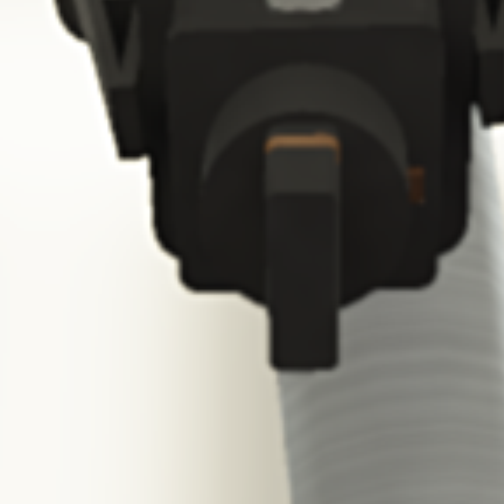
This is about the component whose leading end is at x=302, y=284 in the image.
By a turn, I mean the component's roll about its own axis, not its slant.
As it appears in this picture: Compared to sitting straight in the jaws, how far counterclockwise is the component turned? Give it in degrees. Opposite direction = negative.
-4.1
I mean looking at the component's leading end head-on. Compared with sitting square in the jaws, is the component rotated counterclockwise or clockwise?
clockwise
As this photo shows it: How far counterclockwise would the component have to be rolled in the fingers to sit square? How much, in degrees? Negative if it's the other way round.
4.1
